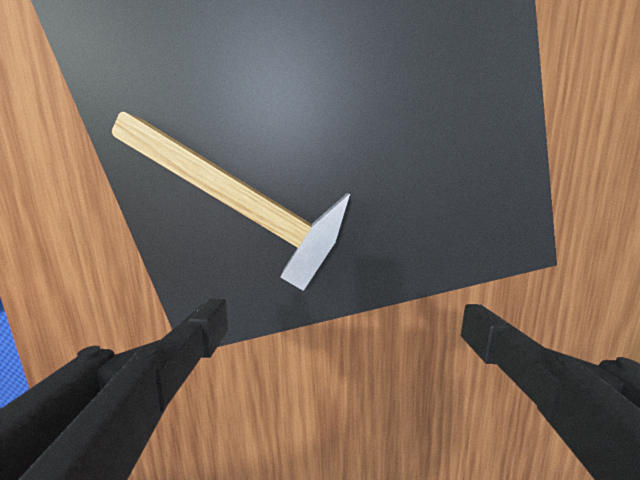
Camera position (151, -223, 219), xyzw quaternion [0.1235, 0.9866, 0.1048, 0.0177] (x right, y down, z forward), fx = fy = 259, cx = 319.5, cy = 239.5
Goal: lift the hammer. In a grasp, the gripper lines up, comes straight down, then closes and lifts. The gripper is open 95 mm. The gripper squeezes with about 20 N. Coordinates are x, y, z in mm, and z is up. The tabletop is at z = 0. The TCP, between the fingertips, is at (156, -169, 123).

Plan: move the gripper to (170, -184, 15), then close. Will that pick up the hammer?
Yes.

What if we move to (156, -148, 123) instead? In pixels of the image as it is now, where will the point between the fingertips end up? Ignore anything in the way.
(355, 362)

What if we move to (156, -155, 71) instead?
(341, 296)

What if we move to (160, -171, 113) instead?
(333, 305)

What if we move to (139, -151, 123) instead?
(392, 348)
